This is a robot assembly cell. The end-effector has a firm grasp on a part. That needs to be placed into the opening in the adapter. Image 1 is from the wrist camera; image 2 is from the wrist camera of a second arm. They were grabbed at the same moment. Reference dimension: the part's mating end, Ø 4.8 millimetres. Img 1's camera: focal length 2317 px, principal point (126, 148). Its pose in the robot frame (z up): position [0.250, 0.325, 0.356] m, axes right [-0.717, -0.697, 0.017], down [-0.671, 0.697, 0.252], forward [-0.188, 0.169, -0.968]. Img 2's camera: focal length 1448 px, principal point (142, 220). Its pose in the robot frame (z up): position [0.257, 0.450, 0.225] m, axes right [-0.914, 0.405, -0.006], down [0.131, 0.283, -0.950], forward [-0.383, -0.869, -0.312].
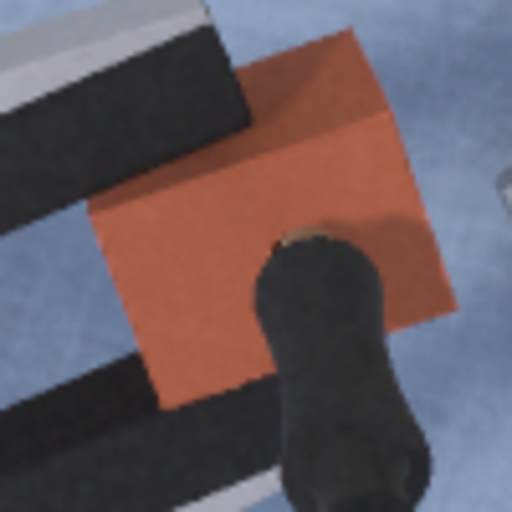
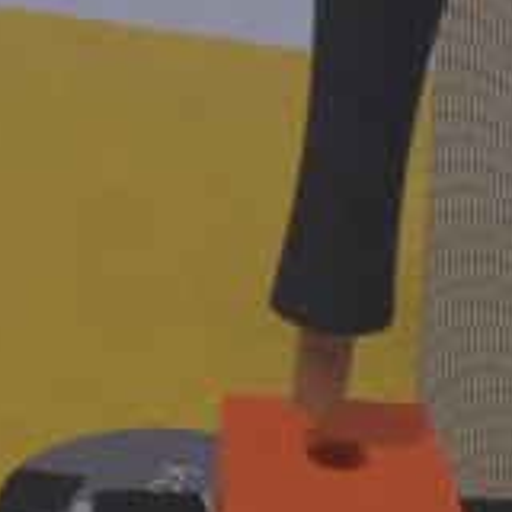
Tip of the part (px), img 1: (307, 251)
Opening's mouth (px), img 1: (301, 261)
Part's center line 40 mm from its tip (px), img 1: (360, 489)
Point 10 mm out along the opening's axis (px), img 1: (313, 303)
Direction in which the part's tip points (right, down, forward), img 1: [-0.01, -0.36, 0.93]
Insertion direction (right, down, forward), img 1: [-0.03, -0.30, 0.95]
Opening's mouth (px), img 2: (338, 454)
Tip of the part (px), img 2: (316, 405)
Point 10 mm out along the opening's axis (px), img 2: (349, 346)
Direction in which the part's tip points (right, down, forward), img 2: [-0.09, 0.93, 0.35]
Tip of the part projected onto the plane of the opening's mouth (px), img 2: (312, 448)
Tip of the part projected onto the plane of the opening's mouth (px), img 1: (303, 234)

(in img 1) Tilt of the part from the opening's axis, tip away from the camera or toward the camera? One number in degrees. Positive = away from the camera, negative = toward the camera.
-3

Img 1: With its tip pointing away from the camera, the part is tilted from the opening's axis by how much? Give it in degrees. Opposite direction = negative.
-3

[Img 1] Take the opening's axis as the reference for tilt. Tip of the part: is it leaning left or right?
Right.

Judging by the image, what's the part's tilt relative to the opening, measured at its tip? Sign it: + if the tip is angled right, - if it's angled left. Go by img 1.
2°

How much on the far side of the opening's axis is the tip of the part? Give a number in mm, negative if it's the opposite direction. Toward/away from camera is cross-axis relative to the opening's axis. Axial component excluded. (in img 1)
-2.3

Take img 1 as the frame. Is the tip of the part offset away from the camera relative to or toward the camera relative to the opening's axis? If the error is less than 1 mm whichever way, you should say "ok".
Toward

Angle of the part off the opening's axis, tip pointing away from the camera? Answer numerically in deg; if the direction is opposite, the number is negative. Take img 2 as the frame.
1
